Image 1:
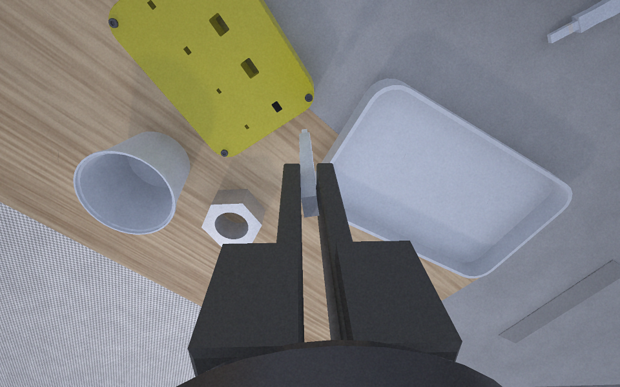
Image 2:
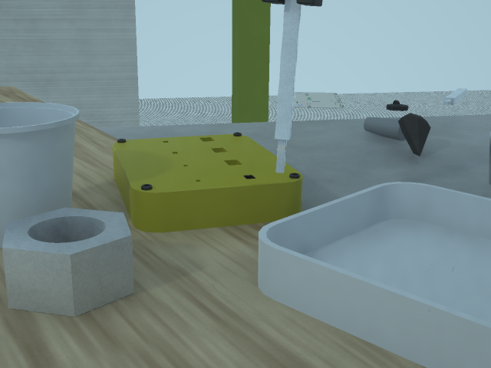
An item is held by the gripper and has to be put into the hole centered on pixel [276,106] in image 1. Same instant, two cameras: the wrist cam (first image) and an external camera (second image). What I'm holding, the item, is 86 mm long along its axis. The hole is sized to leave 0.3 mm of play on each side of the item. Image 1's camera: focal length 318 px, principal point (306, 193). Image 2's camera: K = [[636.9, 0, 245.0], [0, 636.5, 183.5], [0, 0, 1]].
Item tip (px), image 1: (304, 133)
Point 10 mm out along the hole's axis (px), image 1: (275, 111)
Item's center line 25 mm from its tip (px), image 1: (305, 147)
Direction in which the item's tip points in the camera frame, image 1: [-0.03, -0.47, 0.88]
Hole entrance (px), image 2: (249, 176)
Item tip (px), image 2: (280, 171)
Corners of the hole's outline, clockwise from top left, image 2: (243, 175), (251, 174), (255, 178), (247, 179)
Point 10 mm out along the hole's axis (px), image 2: (249, 154)
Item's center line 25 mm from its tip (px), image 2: (284, 110)
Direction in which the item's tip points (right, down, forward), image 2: [-0.06, 0.97, 0.24]
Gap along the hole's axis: 7.4 mm
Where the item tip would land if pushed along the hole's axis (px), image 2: (279, 189)
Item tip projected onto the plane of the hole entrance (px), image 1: (305, 128)
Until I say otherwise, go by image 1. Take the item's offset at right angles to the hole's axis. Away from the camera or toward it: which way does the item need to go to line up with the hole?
toward
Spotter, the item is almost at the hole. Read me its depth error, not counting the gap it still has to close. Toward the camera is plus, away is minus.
-10.1 mm
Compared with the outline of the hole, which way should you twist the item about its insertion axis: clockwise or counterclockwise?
Twist it counterclockwise.
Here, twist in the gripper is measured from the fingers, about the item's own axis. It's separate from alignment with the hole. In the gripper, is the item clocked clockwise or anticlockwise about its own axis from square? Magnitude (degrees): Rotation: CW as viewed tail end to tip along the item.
Can't tell exactly from this view: probably between 4.0° anticlockwise and 33.0° anticlockwise. A closer look or another angle would help.
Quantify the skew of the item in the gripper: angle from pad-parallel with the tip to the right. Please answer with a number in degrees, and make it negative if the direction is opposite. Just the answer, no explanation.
0.0
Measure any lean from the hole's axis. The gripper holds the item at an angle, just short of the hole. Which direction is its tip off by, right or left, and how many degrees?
Left, 1.6 degrees
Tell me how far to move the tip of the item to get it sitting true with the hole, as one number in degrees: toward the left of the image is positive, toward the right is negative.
-1.6°
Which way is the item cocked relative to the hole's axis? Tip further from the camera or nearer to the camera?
Further
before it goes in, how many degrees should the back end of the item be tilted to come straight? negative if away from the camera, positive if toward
-3.5°
